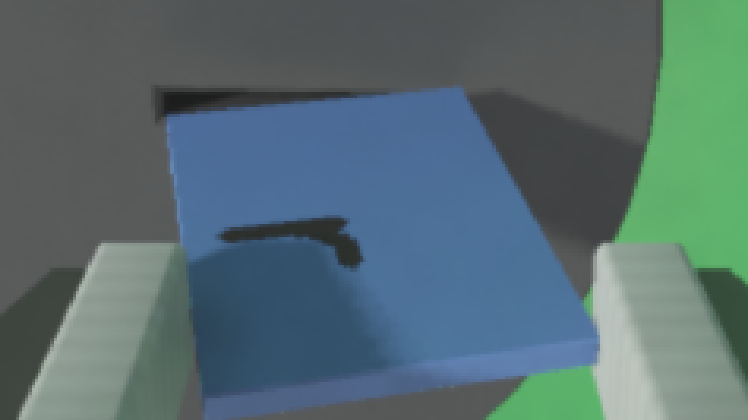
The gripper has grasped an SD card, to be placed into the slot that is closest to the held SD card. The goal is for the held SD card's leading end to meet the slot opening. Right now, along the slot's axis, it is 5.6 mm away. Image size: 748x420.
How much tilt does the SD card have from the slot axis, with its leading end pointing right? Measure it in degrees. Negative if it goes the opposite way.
-16

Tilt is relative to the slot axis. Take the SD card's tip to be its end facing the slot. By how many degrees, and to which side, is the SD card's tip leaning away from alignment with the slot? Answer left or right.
16 degrees, left

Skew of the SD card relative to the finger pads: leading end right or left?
left

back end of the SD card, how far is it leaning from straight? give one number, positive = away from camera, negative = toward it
+3°

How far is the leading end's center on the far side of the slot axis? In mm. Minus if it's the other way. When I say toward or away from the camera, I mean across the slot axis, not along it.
-2.6

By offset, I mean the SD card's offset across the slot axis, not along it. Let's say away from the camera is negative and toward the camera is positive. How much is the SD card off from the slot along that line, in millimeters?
+2.6 mm

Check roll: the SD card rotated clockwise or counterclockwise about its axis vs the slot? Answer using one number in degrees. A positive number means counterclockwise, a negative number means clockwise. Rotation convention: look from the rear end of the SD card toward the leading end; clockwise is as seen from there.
0

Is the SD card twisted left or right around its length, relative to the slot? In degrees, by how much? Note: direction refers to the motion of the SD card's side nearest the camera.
0 degrees
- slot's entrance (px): (301, 108)
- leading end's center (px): (316, 111)
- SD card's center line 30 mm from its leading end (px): (401, 358)
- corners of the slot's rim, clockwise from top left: (160, 92), (443, 96), (443, 123), (161, 119)
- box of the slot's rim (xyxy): [160, 92, 443, 123]
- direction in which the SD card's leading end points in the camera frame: [-0.22, -0.40, 0.89]
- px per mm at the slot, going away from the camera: 10.6
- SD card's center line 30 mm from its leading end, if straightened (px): (268, 319)
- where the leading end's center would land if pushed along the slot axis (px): (323, 84)
